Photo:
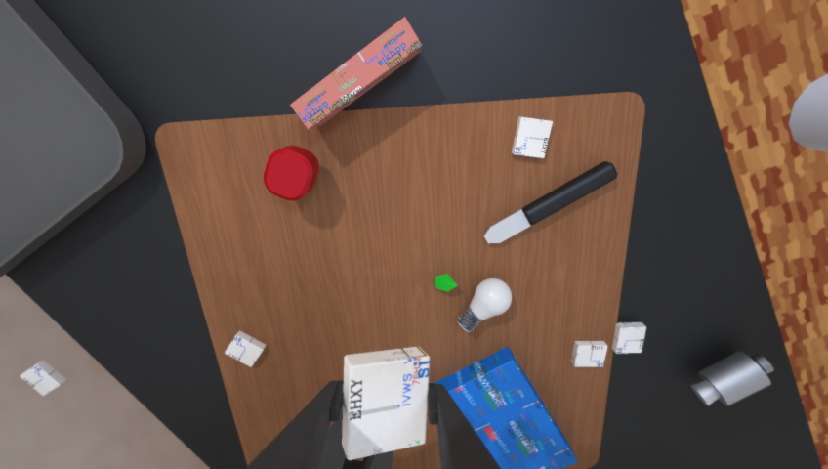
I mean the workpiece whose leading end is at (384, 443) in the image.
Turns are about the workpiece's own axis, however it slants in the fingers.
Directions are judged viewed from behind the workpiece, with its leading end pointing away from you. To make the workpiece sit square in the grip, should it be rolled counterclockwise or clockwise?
Clockwise
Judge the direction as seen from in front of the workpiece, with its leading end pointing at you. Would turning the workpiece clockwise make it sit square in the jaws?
No
